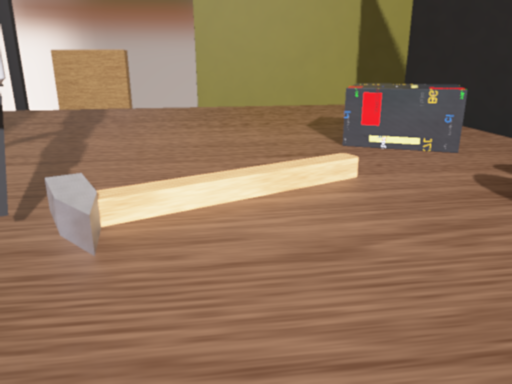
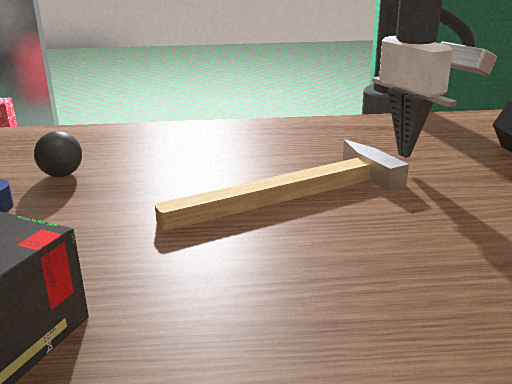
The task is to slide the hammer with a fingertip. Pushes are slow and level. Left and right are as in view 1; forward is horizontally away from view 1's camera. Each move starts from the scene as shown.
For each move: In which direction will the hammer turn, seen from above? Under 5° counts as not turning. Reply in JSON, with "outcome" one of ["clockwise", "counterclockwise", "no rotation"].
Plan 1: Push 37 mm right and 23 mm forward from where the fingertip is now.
{"outcome": "no rotation"}
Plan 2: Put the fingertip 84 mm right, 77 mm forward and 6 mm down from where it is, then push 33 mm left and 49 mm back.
{"outcome": "clockwise"}
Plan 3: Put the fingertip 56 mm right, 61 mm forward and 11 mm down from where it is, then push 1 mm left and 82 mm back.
{"outcome": "clockwise"}
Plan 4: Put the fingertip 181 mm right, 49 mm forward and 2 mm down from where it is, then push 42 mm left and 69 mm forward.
{"outcome": "counterclockwise"}
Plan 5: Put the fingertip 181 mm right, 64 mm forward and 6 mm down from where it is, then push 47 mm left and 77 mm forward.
{"outcome": "counterclockwise"}
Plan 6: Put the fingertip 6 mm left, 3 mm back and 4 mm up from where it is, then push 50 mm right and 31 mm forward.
{"outcome": "no rotation"}
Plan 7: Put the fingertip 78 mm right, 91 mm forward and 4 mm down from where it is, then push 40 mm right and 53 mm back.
{"outcome": "clockwise"}
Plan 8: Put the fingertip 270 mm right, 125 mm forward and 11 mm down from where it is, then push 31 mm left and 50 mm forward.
{"outcome": "counterclockwise"}
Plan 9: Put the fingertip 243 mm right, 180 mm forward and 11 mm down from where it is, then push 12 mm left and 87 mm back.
{"outcome": "clockwise"}
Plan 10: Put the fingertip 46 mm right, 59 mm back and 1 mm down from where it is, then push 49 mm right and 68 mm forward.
{"outcome": "counterclockwise"}
